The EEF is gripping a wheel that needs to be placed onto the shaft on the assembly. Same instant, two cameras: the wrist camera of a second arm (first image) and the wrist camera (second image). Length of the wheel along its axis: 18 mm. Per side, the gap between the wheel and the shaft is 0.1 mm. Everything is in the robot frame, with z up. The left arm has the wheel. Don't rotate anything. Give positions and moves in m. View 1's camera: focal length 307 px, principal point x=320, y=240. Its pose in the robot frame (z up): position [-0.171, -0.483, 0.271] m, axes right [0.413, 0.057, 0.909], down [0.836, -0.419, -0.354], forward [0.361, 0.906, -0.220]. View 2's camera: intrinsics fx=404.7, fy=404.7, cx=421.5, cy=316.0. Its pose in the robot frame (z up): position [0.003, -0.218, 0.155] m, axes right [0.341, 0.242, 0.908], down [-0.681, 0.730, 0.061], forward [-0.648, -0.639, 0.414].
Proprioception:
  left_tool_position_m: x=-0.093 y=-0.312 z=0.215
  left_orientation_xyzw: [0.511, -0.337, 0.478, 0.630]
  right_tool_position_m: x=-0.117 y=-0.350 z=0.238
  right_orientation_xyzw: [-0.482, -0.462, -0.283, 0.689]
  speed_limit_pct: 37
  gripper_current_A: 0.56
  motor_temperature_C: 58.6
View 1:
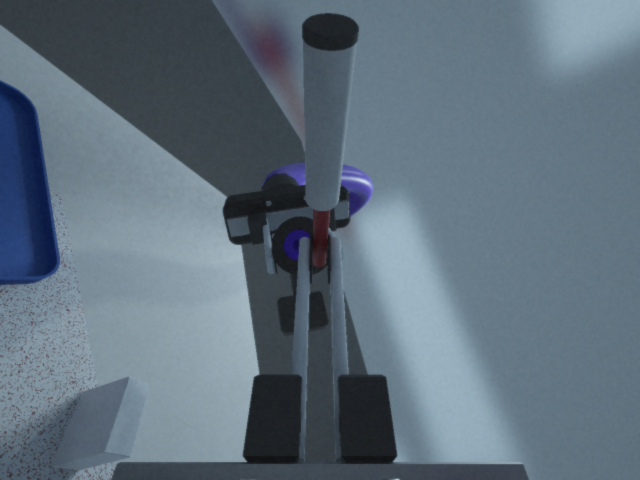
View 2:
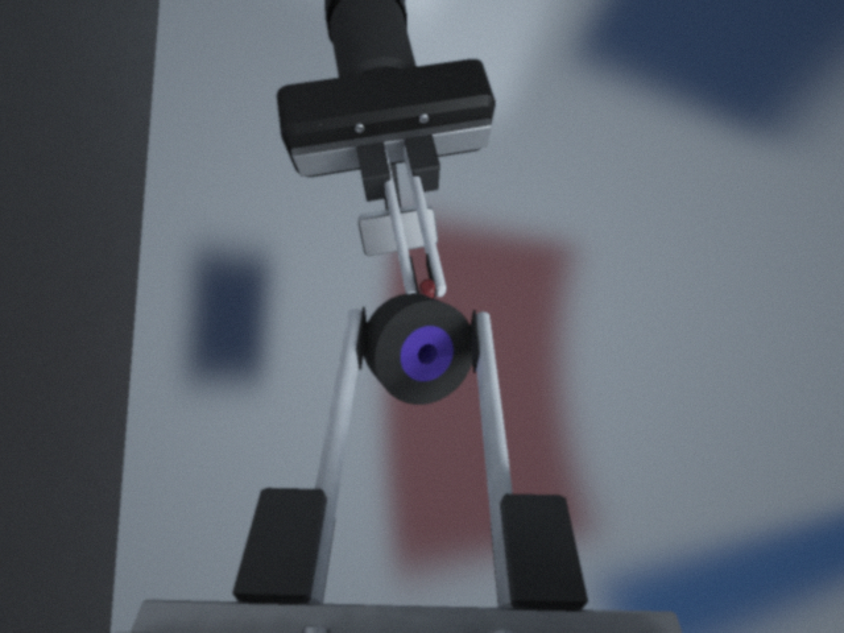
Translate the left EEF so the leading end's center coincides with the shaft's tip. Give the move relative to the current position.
x=0.002 y=-0.031 z=0.016
